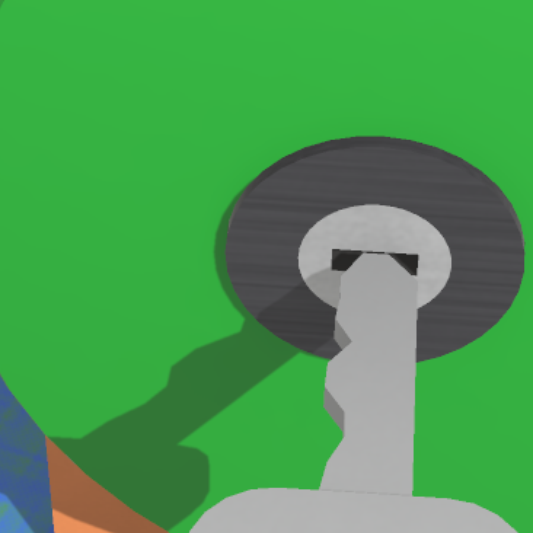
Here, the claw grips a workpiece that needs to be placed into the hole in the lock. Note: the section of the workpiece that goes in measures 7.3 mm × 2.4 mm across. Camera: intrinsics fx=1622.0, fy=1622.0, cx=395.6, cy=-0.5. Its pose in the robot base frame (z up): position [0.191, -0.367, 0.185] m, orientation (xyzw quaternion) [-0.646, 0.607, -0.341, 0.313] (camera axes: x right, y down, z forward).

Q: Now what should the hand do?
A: It's lined up and straight, so slide it straight in.
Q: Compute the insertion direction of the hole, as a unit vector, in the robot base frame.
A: [1.00, 0.00, 0.00]
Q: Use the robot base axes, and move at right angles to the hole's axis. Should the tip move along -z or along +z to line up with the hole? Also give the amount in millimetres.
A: 0.0 mm
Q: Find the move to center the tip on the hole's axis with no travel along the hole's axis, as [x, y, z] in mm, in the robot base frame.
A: [0.0, 0.1, 0.0]
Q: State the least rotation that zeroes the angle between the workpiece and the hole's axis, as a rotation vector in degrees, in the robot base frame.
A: [0, 0, 0]
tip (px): (375, 263)
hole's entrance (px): (374, 262)
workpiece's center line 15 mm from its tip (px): (368, 397)
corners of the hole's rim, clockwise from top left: (332, 248), (418, 254), (416, 275), (331, 270)
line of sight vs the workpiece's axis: 44°
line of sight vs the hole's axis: 44°
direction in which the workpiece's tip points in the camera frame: [0.03, -0.57, 0.82]
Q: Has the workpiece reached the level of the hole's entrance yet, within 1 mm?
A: yes
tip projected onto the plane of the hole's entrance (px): (375, 262)
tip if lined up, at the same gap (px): (374, 263)
